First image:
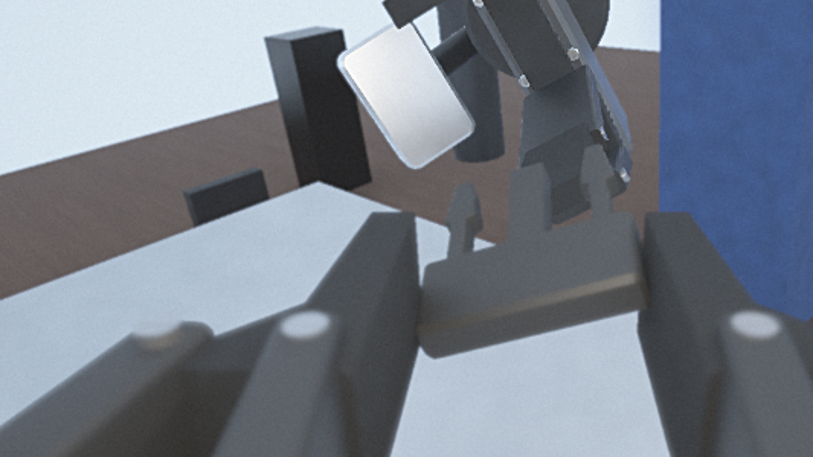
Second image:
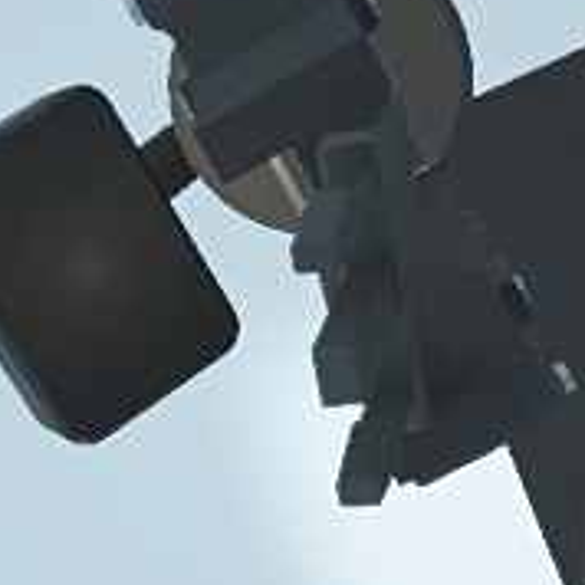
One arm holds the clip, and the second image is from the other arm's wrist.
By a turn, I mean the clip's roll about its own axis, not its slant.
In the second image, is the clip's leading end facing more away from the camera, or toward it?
Toward
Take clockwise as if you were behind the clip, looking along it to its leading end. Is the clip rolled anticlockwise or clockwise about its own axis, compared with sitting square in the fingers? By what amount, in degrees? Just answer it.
Anticlockwise, 19.4 deg
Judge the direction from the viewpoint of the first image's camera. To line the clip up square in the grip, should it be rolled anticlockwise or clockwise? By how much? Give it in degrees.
Clockwise, 19.4 deg
